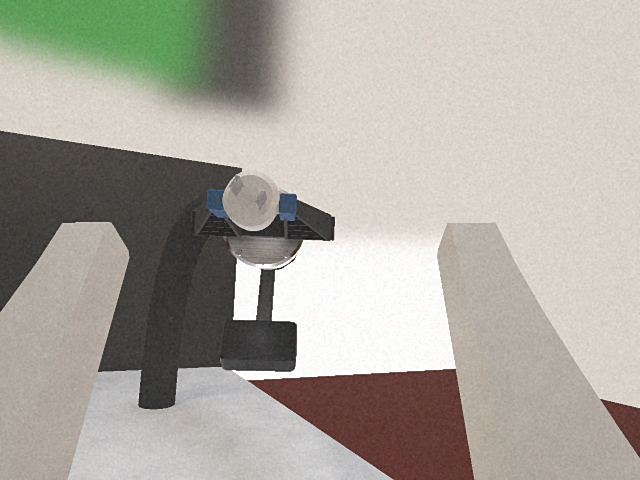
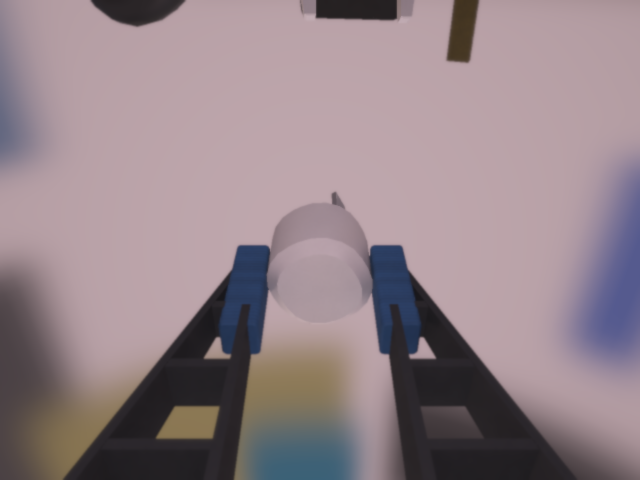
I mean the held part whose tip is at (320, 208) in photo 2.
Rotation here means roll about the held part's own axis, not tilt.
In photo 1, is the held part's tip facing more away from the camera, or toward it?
Toward

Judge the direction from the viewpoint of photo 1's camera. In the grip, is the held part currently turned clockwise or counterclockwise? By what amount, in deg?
28.4° clockwise

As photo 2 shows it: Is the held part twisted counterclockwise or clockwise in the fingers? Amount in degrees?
28.4° counterclockwise
